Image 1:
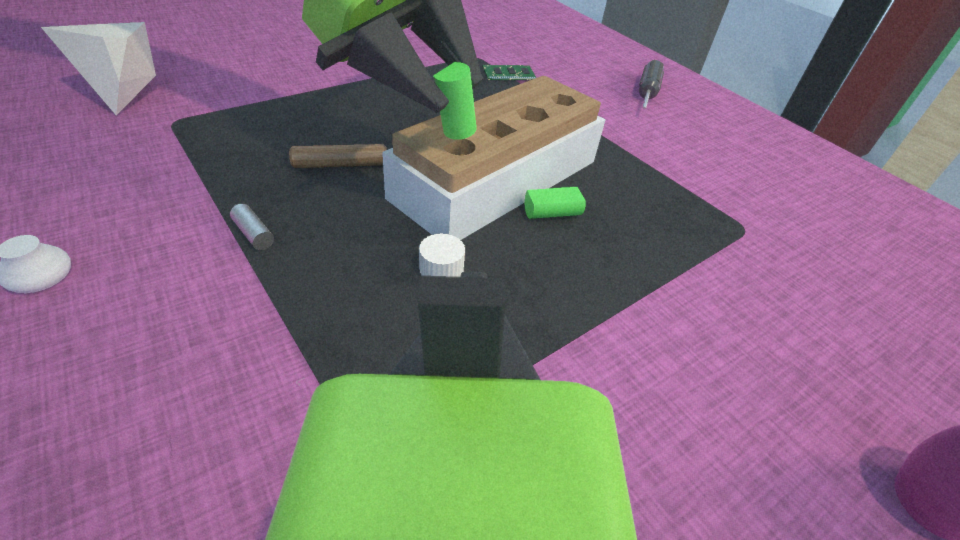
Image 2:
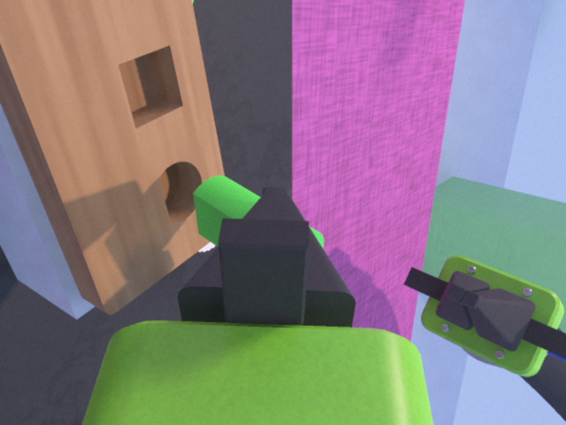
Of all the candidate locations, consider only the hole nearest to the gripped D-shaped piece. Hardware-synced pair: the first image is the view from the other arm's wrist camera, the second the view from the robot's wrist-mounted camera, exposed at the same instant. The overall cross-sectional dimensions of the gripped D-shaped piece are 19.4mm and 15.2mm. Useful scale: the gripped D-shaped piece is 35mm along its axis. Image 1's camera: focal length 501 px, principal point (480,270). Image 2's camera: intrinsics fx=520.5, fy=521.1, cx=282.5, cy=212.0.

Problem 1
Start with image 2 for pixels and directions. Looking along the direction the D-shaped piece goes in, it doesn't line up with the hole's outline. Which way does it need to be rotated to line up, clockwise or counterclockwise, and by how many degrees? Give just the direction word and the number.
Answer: clockwise 3
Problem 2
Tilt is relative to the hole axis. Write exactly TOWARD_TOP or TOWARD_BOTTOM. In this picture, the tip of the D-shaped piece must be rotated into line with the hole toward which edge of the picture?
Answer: TOWARD_BOTTOM
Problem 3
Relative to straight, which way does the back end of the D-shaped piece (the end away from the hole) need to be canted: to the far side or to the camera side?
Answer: Camera side
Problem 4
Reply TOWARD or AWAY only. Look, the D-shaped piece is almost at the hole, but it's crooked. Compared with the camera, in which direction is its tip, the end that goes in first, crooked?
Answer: TOWARD
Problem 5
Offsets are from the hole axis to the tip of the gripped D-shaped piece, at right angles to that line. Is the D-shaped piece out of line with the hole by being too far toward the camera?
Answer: No
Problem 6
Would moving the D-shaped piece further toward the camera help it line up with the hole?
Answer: Yes
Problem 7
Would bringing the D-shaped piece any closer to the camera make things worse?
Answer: No
